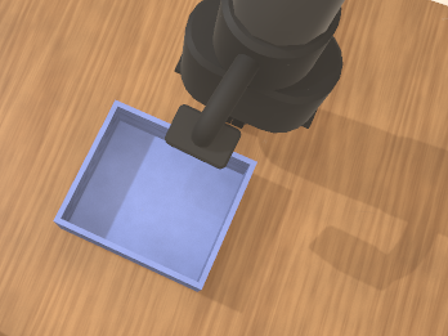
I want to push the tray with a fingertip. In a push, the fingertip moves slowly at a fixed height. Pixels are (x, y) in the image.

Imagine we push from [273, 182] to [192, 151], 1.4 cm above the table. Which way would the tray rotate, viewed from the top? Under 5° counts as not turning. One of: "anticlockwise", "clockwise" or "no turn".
anticlockwise
